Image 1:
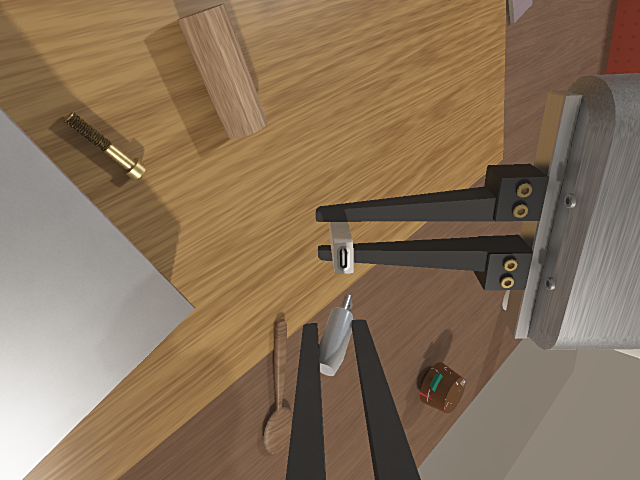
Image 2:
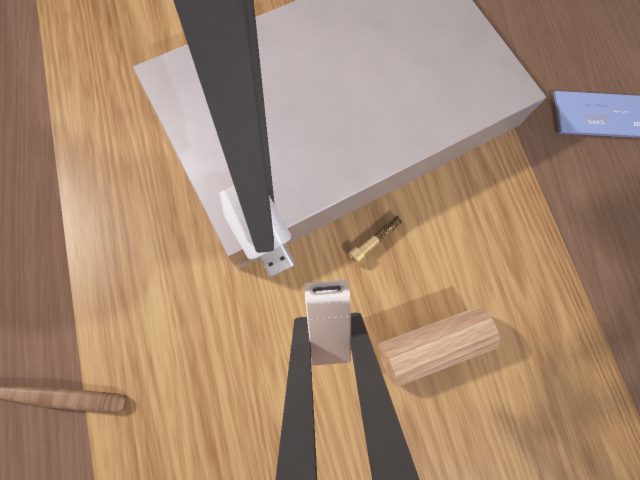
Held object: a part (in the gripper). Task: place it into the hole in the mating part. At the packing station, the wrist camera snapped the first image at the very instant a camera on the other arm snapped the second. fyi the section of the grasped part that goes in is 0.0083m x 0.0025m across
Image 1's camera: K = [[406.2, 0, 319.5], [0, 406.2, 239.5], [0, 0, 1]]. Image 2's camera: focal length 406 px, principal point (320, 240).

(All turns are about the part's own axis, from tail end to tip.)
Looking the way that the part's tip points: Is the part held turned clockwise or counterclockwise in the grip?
counterclockwise
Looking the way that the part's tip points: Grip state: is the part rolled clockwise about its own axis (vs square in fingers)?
no
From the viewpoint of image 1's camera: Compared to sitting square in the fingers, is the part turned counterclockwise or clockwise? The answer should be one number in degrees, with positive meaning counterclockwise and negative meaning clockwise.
5
